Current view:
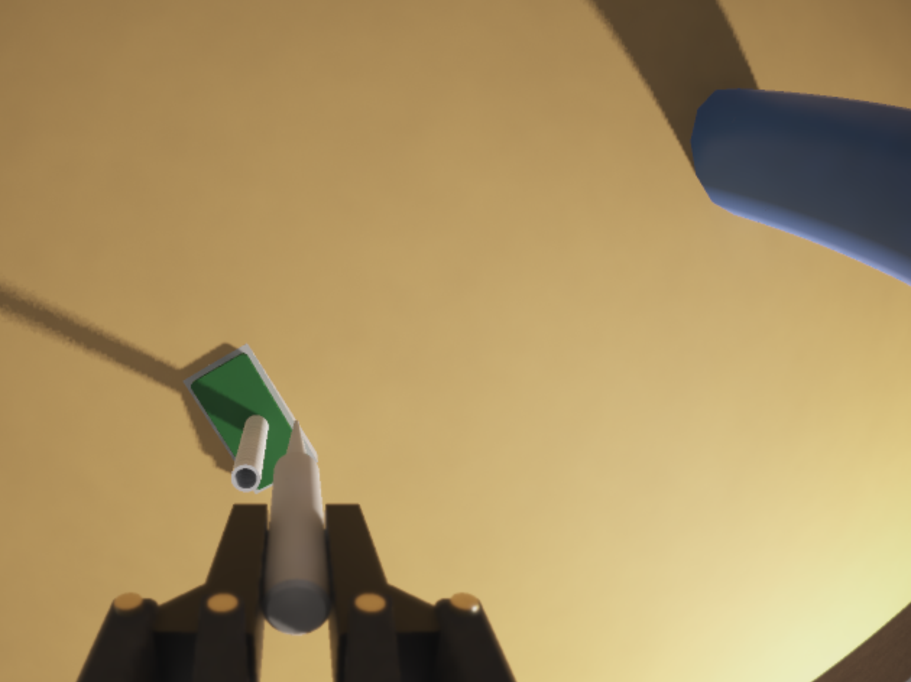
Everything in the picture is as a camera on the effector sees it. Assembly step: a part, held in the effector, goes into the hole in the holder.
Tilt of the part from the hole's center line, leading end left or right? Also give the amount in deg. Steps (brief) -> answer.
Leading end at (296, 421)
50 mm back along its center line: (296, 476)
If it were straight, that would be at (296, 476)
The difference has a component of 0.2 px right
At about 3.65 px/mm, that's 0.2 / 3.65 = 0.1 mm
Its rear end leans asin(0.1 / 50) = 0° that way
=> 0°
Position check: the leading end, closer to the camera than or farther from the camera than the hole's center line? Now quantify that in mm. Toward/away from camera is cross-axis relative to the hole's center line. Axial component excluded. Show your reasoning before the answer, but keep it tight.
Leading end at (296, 421), hole at (245, 478)
Gap along the axis ≈ 9.4 mm
Pushed straight in, it lands at (296, 414)
Its miss has a component of 69.9 px closer to the camera
Scale that way ≈ 2.49 px/mm
Offset = 69.9 / 2.49 = 28.1 mm
=> closer, 28.1 mm
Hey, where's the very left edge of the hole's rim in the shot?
(234, 477)
